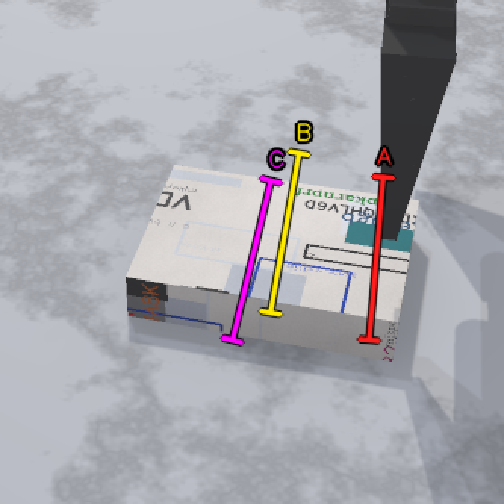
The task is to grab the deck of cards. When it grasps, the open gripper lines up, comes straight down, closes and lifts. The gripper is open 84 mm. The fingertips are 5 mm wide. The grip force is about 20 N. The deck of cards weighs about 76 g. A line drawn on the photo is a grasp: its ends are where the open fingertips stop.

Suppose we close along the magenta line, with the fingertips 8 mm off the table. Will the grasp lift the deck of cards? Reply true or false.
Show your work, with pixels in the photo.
Open fingertips: (232, 340) and (271, 180)
Way in: clear.
The fingers overlap it by 9 mm from their tips.
Width at the pads: 62 mm
Once gripped, the pads press on it head-on.
Weight: about 76 g
Center of mass: (276, 257), 8 mm horizontally from the middle of where it's gripped
The pads can hold that.
Answer: true
